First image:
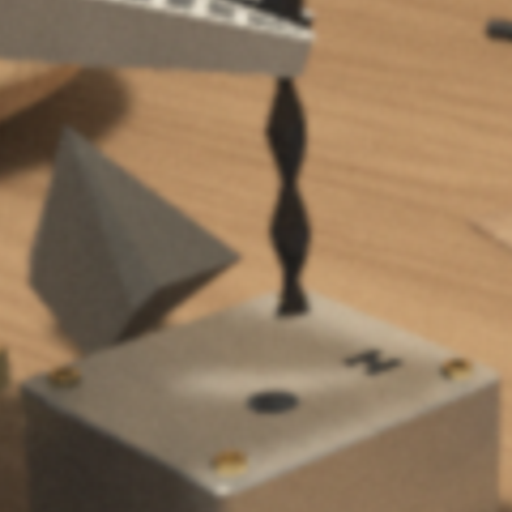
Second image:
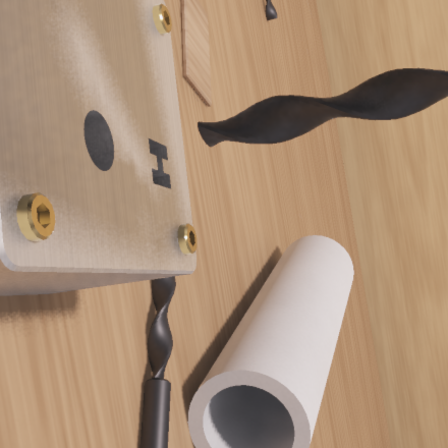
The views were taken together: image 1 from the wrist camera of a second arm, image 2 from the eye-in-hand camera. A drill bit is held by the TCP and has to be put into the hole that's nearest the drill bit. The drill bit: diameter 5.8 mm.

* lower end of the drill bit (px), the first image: (292, 313)
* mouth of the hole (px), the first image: (272, 402)
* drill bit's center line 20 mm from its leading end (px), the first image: (288, 179)
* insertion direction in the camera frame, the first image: [-0.04, 0.90, 0.43]
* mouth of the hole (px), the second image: (99, 140)
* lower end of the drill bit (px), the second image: (205, 134)
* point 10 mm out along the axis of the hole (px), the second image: (171, 125)
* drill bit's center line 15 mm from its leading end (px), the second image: (321, 110)
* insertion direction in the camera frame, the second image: [-0.95, 0.16, 0.28]
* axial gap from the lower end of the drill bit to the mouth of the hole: 13.1 mm
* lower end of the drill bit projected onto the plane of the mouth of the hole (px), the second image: (112, 153)
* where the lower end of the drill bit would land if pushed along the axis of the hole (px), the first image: (295, 397)
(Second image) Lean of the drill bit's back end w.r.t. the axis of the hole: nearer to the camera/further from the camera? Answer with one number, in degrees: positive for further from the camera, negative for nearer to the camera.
1.0
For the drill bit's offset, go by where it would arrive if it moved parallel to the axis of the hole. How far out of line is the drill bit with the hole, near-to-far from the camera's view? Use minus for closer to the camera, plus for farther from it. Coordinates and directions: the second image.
+3.0 mm
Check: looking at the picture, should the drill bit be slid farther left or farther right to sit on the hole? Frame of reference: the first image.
Farther left
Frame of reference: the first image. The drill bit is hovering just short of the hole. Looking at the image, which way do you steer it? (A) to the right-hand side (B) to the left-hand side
B
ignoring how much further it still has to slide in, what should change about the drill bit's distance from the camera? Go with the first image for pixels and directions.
make it closer
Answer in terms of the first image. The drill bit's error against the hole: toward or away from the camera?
Away
